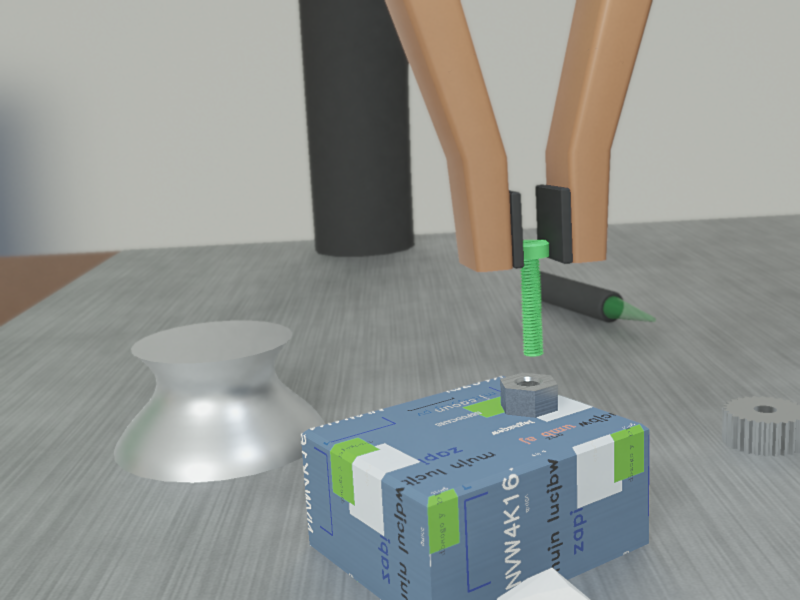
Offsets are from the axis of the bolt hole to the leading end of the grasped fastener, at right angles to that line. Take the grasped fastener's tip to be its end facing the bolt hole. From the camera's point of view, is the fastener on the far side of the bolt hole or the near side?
The near side

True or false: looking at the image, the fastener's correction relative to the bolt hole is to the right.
False

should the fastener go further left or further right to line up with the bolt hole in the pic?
further left
